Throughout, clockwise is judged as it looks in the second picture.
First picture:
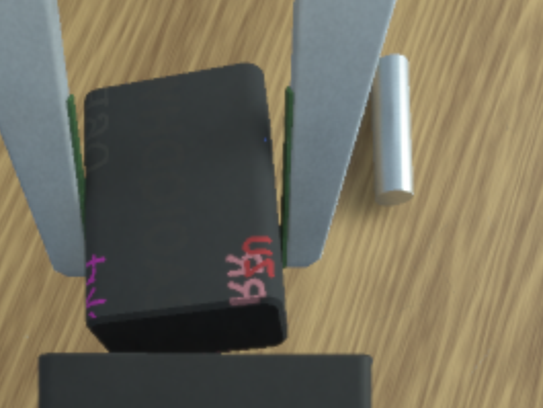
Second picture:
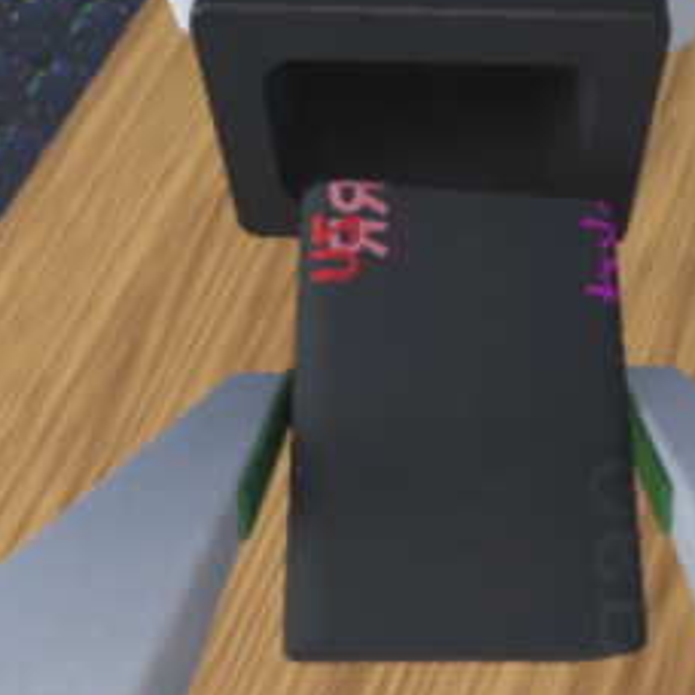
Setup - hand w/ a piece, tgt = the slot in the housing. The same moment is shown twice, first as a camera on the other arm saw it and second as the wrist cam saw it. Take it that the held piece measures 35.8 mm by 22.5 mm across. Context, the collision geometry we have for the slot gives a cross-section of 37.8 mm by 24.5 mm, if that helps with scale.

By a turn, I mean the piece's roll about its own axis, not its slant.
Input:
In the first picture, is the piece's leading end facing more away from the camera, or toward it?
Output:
Toward

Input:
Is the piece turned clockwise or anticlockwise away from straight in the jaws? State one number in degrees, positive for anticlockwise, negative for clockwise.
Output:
-11
